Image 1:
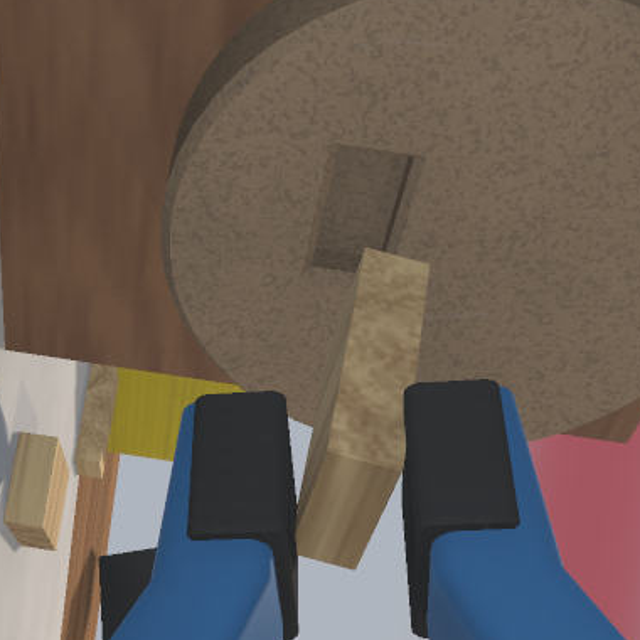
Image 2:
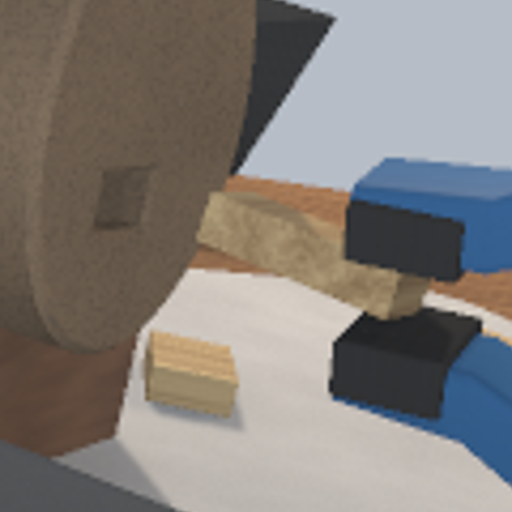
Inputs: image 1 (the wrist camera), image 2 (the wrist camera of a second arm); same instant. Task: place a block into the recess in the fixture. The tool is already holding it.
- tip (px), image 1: (376, 311)
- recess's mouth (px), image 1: (359, 220)
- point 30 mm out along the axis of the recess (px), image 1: (352, 392)
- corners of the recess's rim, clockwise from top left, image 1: (338, 152), (413, 163), (378, 282), (310, 272)
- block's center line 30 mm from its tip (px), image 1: (343, 503)
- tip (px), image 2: (225, 215)
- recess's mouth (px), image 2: (126, 203)
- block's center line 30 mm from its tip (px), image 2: (402, 289)
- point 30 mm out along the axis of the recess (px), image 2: (303, 254)
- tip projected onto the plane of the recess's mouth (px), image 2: (129, 188)
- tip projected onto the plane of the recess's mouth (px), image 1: (378, 222)
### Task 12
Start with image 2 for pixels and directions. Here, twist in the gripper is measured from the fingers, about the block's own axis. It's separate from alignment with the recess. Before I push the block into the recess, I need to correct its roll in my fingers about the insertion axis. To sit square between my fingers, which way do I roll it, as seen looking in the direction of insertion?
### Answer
Counterclockwise
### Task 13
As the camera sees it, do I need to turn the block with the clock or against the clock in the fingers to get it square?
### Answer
against
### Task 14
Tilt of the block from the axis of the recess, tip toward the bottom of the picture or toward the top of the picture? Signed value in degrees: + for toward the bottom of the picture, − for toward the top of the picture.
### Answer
-5.8
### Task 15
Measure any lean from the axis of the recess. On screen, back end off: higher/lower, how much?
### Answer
Lower, 5.8°
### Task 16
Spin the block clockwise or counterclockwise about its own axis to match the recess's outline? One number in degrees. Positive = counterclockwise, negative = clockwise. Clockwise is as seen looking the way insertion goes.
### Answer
3.0
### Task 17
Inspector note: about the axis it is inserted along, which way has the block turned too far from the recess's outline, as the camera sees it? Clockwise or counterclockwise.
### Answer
clockwise
